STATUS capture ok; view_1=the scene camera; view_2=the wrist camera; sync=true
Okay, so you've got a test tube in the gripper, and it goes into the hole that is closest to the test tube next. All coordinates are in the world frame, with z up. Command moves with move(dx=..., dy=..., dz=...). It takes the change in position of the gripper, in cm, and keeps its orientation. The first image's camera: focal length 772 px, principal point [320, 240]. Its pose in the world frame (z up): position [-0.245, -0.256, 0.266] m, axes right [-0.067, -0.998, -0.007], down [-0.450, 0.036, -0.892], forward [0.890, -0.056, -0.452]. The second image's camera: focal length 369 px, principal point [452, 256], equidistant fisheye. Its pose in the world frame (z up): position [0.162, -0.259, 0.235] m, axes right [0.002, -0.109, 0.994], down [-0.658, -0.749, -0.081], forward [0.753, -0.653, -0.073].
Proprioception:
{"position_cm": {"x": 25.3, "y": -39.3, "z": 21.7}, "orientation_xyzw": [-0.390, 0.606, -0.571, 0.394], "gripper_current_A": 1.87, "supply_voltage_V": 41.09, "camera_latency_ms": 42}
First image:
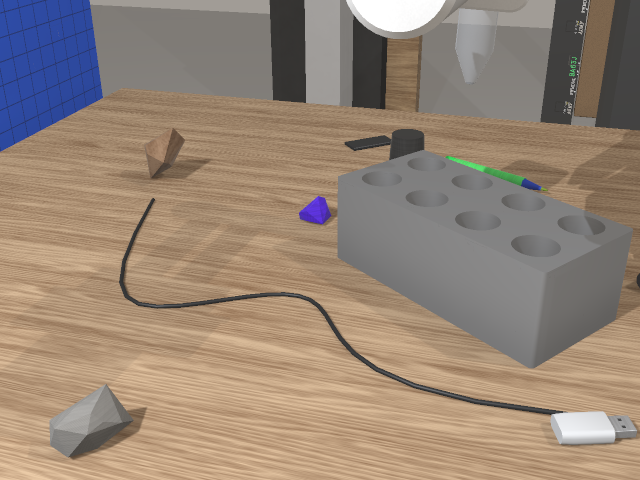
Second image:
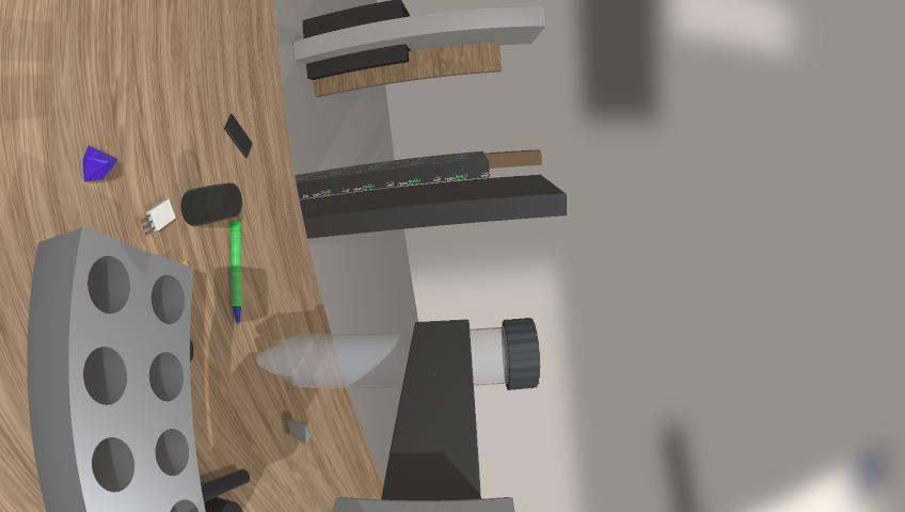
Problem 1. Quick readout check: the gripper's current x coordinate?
25.3

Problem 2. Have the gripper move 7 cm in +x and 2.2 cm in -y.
move(dx=7.0, dy=-2.2, dz=0.0)

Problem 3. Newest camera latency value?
42 ms
